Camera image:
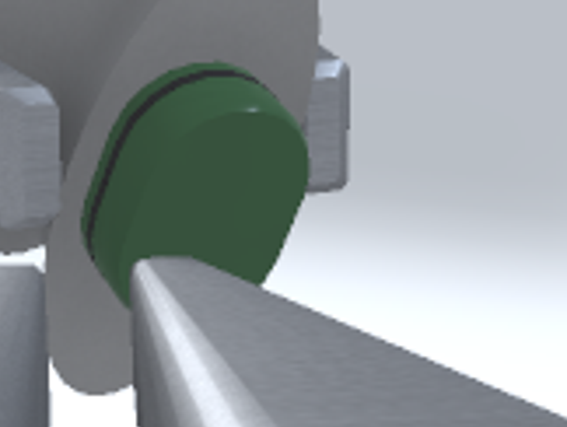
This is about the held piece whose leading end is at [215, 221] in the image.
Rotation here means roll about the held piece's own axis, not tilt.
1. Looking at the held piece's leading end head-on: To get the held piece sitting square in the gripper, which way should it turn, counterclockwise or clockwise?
Counterclockwise
